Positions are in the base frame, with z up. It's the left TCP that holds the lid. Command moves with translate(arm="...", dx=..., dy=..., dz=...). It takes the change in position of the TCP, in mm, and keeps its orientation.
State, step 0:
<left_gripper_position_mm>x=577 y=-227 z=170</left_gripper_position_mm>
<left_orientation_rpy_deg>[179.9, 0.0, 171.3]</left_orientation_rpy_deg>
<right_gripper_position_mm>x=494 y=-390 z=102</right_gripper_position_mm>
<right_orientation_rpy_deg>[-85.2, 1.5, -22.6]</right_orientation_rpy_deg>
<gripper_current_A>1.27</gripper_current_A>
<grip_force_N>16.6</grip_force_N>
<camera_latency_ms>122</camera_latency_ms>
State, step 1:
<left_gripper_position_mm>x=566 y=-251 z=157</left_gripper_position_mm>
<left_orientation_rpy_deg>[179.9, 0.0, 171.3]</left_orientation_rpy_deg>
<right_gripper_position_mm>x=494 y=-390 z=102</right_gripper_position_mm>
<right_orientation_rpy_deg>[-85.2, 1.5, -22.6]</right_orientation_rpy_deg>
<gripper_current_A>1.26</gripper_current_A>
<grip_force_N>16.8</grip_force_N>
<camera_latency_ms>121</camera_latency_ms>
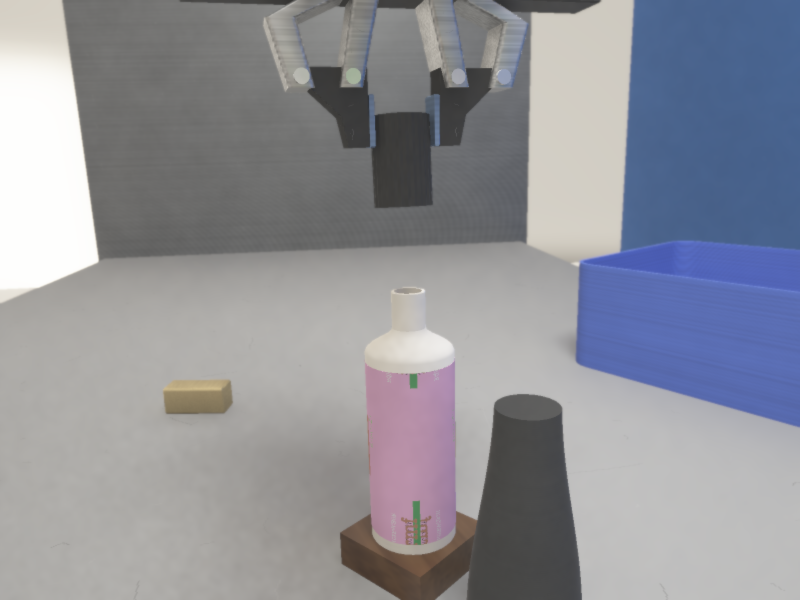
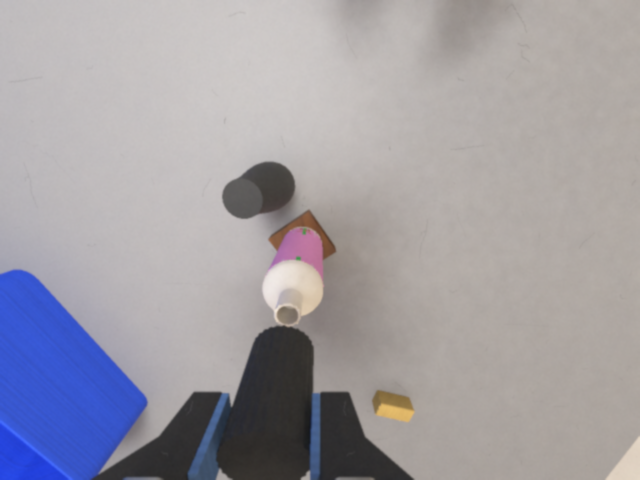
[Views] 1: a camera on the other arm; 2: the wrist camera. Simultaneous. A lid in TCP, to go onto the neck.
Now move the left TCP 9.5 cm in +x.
translate(arm="left", dx=95, dy=0, dz=0)
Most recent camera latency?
121 ms
